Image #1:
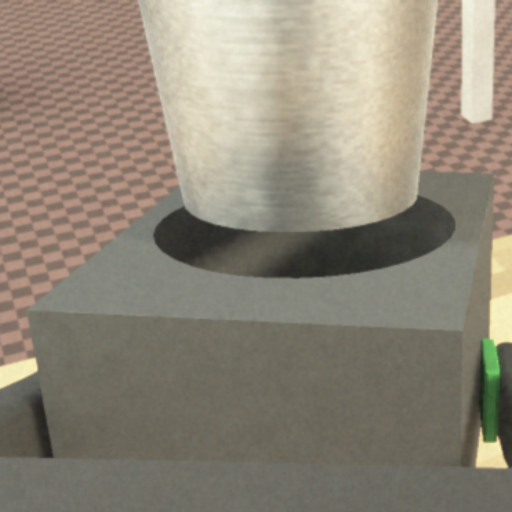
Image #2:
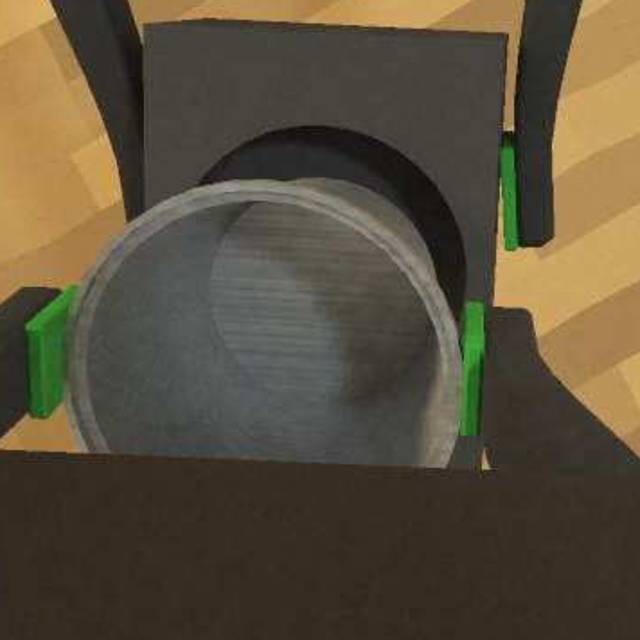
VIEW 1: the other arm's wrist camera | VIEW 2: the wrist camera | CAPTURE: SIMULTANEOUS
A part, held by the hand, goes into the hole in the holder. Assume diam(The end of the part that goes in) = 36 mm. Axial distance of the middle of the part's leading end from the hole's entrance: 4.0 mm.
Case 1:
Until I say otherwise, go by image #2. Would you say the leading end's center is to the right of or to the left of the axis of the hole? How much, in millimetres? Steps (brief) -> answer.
Leading end at (321, 293), hole at (318, 273)
Gap along the axis ≈ 4.0 mm
Pushed straight in, it lands at (324, 287)
Its miss has a component of 6.2 px to the right
Scale that way ≈ 6.36 px/mm
Offset = 6.2 / 6.36 = 1.0 mm
=> Right, 1.0 mm
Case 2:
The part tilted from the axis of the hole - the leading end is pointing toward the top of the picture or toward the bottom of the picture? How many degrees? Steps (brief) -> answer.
Leading end at (321, 293)
30 mm back along its center line: (284, 347)
If it were straight, that would be at (284, 346)
The difference has a component of 0.7 px toward the bottom of the picture
At about 7.36 px/mm, that's 0.7 / 7.36 = 0.1 mm
Its back end leans asin(0.1 / 30) = 0° that way
=> 0°
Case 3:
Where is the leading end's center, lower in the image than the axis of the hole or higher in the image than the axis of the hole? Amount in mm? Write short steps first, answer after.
Leading end at (321, 293), hole at (318, 273)
Gap along the axis ≈ 4.0 mm
Pushed straight in, it lands at (324, 287)
Its miss has a component of 14.0 px toward the bottom of the picture
Scale that way ≈ 6.23 px/mm
Offset = 14.0 / 6.23 = 2.2 mm
=> Lower, 2.2 mm
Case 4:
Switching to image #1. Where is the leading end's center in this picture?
(302, 195)
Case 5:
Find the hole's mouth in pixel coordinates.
(307, 223)
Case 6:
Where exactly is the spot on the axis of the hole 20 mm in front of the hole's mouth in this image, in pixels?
(300, 94)
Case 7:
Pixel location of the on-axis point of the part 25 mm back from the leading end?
(293, 29)
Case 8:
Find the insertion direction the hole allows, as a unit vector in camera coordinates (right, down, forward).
[-0.01, 0.91, 0.42]
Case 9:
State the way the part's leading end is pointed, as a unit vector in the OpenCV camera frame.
[-0.01, 0.91, 0.41]
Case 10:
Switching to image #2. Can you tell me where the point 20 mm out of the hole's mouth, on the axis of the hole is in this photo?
(295, 304)
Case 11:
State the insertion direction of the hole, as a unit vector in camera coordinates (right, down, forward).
[0.06, -0.23, 0.97]
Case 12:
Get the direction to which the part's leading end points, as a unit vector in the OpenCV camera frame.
[0.06, -0.23, 0.97]
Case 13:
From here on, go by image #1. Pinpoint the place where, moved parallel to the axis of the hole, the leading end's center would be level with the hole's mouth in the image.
(303, 219)
